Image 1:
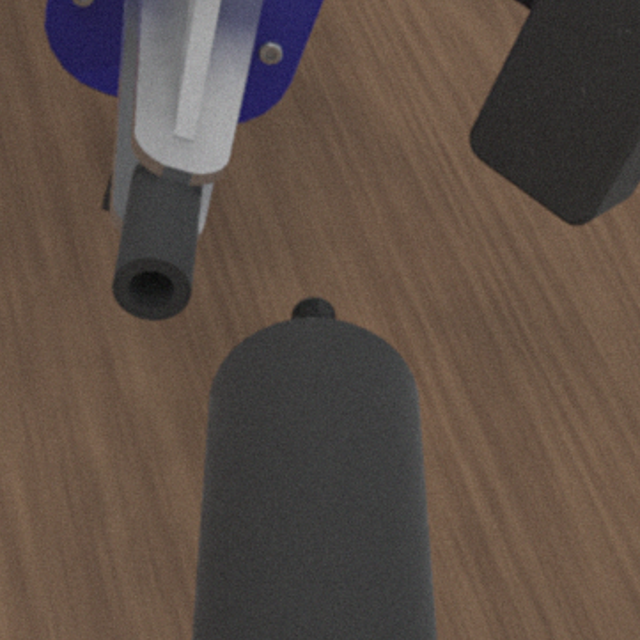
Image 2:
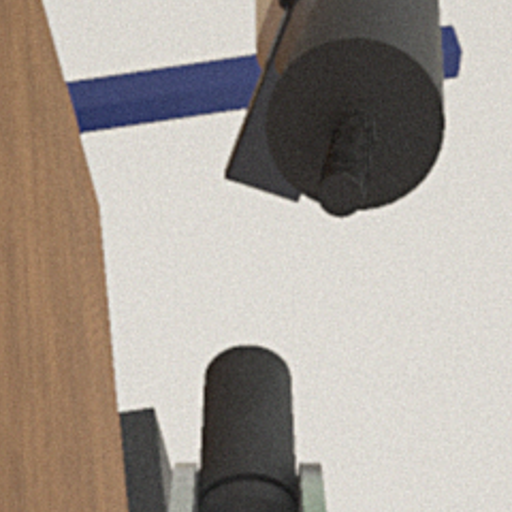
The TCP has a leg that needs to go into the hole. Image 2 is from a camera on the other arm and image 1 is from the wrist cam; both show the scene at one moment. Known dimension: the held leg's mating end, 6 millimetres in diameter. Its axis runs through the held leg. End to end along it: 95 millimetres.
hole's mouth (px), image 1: (151, 289)
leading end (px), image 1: (313, 315)
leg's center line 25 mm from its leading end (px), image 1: (313, 421)
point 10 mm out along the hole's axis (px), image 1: (145, 335)
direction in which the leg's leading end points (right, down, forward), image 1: [0.03, -0.51, 0.86]
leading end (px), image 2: (340, 196)
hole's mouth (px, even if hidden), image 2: (247, 380)
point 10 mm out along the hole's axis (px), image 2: (247, 334)
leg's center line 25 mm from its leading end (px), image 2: (355, 121)
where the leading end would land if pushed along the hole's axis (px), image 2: (346, 241)
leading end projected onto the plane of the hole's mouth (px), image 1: (313, 267)
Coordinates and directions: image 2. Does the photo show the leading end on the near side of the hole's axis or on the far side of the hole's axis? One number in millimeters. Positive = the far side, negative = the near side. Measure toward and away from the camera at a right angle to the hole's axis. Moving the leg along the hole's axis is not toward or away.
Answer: -19.0
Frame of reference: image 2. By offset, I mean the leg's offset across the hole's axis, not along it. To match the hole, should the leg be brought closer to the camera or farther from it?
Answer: Farther
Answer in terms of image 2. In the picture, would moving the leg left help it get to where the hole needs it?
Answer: Yes
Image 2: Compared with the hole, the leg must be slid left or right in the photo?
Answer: Left
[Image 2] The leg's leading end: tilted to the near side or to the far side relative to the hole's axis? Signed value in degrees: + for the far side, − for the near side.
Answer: -4
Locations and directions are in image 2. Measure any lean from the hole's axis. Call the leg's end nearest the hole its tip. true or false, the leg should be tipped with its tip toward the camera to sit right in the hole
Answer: false
